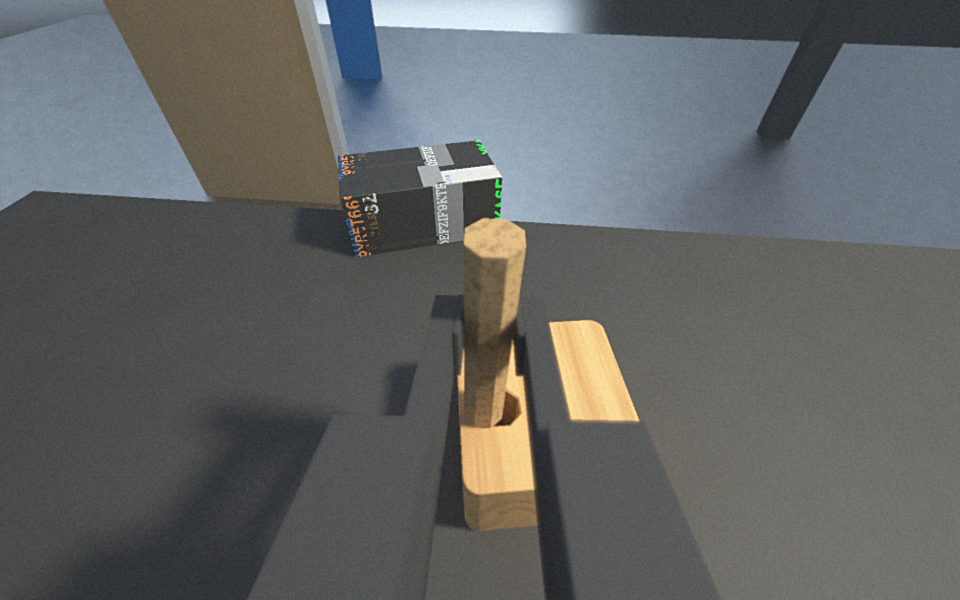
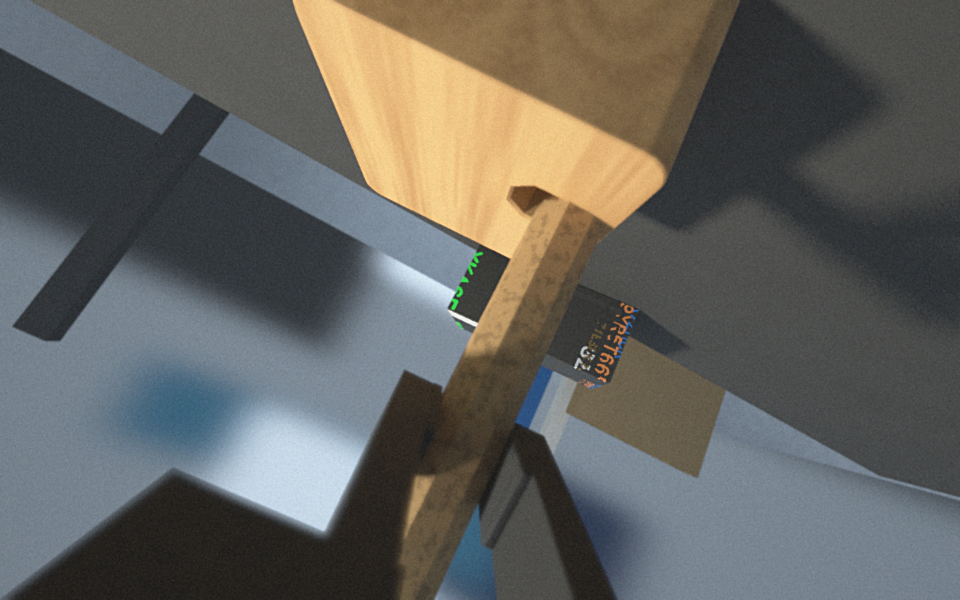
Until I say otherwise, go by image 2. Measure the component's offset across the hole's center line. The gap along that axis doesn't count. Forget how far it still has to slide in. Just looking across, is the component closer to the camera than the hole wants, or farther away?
closer
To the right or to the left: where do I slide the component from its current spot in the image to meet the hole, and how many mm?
To the left, 6.7 mm
